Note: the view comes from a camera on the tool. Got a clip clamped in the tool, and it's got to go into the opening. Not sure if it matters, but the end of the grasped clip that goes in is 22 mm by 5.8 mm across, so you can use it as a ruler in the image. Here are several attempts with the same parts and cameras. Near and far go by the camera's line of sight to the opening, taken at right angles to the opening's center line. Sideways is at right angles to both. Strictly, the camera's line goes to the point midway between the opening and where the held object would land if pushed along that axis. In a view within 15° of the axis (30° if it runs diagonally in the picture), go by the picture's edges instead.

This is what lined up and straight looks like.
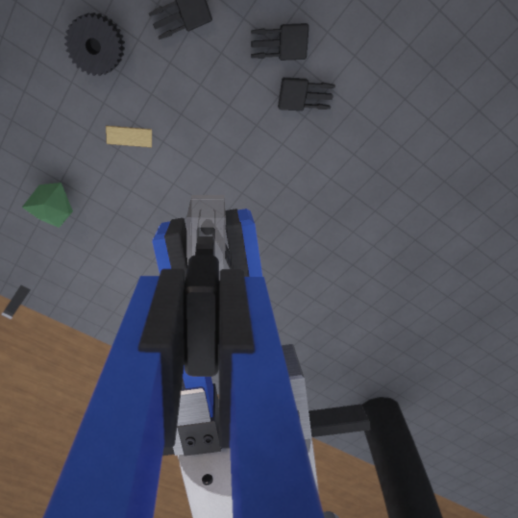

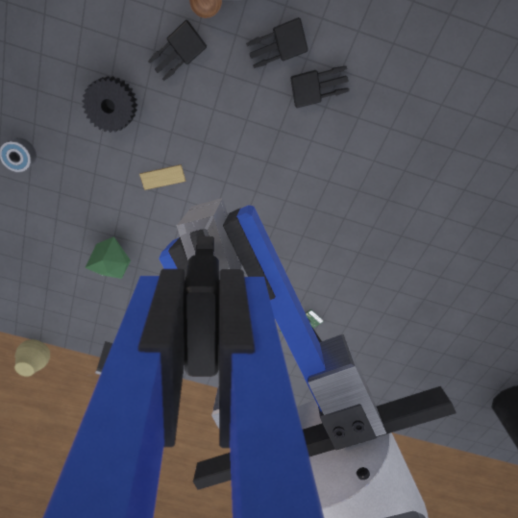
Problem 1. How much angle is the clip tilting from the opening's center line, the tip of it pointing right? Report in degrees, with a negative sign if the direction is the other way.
-7
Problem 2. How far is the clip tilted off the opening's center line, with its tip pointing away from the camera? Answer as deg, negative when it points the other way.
-1
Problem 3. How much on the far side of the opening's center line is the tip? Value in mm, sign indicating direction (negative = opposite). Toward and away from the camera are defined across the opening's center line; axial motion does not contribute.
+0.1
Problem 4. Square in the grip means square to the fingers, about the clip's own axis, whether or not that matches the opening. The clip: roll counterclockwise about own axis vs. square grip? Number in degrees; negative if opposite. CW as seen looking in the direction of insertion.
0
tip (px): (205, 263)
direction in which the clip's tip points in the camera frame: [0.02, -0.35, 0.94]

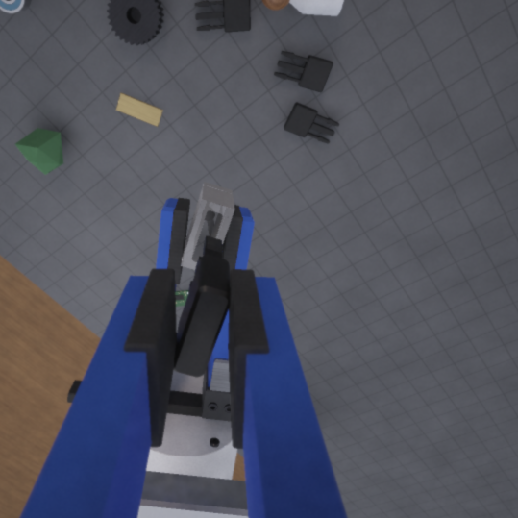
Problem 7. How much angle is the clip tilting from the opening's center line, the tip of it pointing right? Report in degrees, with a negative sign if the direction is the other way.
0
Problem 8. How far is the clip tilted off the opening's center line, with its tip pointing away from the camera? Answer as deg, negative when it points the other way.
0
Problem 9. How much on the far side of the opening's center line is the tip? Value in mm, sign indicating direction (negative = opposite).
+0.1
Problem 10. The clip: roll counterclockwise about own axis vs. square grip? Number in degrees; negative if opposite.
-17
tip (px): (205, 263)
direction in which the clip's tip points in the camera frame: [0.02, -0.35, 0.94]

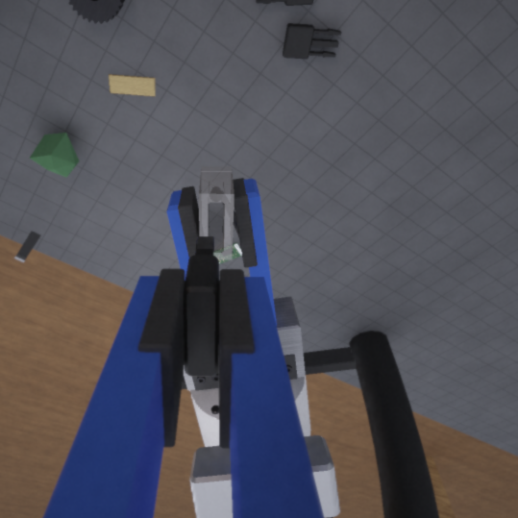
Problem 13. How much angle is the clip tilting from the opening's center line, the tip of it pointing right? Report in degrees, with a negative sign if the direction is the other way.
0
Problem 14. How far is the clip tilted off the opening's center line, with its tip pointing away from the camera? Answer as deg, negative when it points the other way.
+9
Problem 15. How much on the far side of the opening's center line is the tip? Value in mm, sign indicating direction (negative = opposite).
-0.1
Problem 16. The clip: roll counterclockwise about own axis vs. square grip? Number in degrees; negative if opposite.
0
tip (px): (205, 263)
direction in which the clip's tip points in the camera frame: [0.02, -0.35, 0.94]

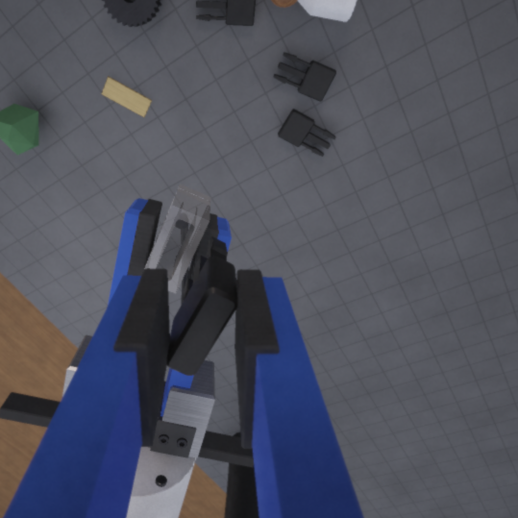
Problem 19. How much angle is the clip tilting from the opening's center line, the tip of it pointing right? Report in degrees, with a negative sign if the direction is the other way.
0
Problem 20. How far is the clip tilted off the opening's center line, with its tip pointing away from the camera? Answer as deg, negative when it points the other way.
0
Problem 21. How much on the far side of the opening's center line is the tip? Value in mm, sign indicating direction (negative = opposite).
+2.7
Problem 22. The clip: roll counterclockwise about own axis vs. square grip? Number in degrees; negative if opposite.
-27
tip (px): (205, 263)
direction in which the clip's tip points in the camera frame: [0.02, -0.35, 0.94]

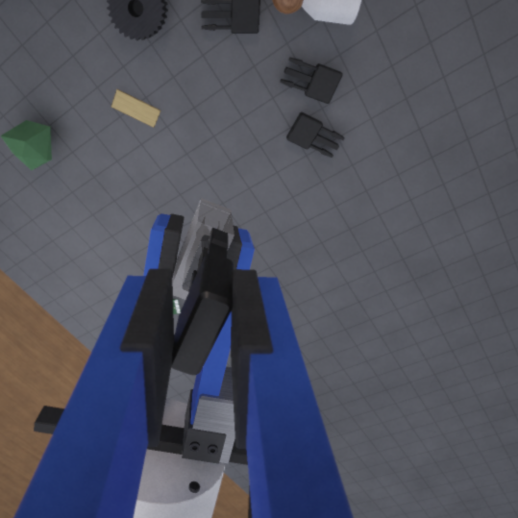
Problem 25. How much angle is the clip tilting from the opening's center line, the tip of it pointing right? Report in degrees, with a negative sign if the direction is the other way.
+2
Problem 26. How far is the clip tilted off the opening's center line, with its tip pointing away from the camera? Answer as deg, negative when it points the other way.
-6
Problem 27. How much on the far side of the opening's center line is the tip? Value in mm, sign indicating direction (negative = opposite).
-5.7
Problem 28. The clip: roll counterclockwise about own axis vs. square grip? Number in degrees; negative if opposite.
-21
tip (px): (209, 254)
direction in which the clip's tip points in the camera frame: [0.06, -0.44, 0.90]

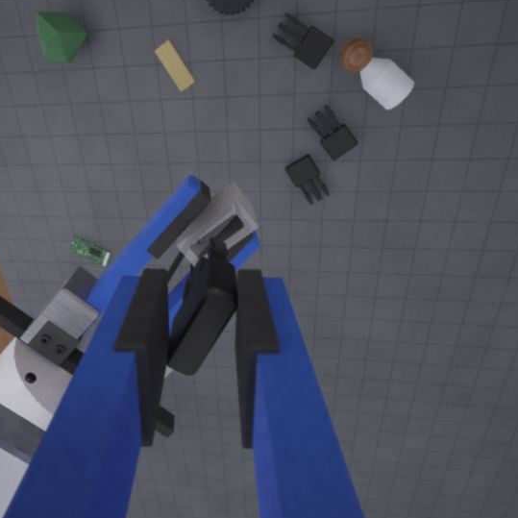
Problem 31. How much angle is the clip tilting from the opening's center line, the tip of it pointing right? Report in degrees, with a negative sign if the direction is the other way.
0
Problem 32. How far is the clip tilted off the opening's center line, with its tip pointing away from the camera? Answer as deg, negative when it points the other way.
0
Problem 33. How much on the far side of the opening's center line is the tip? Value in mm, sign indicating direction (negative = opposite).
+3.0
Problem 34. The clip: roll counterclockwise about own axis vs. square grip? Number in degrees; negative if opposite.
-28
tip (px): (205, 263)
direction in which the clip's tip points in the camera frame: [0.02, -0.35, 0.94]

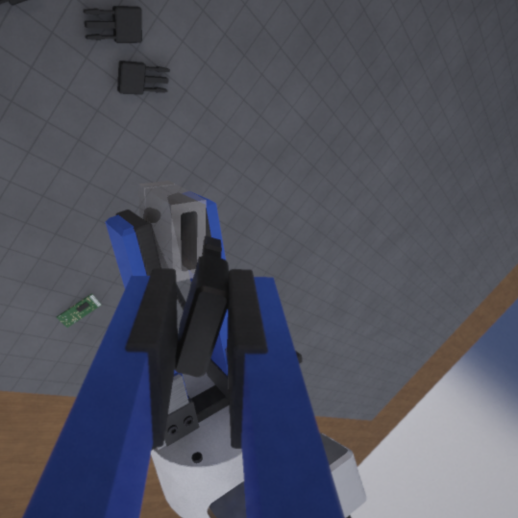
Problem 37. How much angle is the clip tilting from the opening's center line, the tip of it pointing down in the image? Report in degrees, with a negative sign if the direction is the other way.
-19
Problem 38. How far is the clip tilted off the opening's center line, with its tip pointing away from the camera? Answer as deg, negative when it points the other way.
+24
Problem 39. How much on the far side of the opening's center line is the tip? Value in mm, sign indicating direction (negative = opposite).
+3.7
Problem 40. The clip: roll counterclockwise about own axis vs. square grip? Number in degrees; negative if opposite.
-15
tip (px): (205, 263)
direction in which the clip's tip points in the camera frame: [0.02, -0.35, 0.94]
